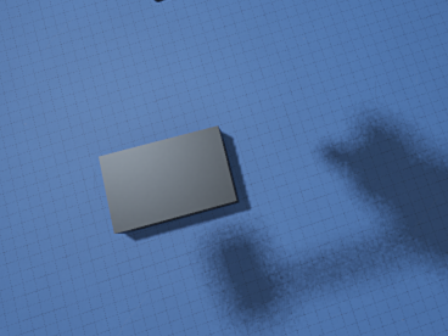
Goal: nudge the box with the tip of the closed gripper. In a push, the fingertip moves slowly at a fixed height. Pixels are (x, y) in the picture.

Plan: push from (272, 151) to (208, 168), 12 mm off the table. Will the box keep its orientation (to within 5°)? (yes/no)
yes
